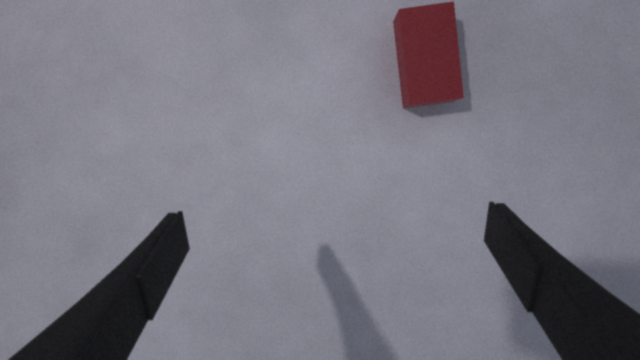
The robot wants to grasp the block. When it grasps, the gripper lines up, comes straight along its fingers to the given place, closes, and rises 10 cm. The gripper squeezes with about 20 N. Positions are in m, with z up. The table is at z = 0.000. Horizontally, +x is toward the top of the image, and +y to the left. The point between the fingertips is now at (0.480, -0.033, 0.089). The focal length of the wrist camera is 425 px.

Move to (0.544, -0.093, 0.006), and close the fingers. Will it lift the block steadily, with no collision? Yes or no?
Yes
